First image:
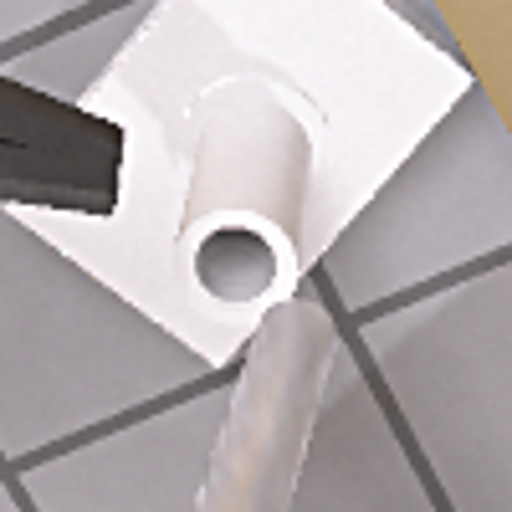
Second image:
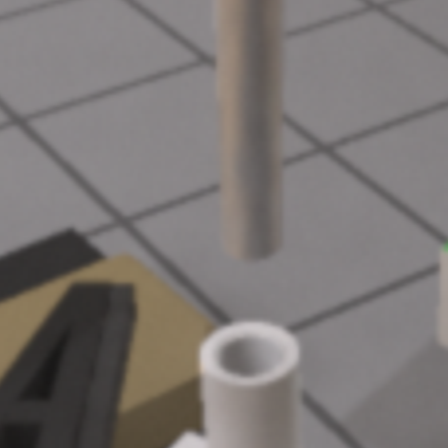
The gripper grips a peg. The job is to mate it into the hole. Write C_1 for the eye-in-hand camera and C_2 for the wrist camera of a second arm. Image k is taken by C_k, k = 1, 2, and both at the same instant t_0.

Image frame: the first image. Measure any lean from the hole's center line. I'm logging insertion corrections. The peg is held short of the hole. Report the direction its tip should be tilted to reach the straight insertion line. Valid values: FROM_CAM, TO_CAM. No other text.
FROM_CAM
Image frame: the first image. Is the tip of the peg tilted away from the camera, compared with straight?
No
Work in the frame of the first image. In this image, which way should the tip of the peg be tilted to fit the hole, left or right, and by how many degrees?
Left, 5 degrees
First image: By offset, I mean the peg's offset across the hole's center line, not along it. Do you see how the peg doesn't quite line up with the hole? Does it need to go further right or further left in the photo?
It needs to go further left.
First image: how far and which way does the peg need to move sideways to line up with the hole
6 mm left
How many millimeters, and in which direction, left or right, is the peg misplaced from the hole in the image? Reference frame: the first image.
6 mm, right
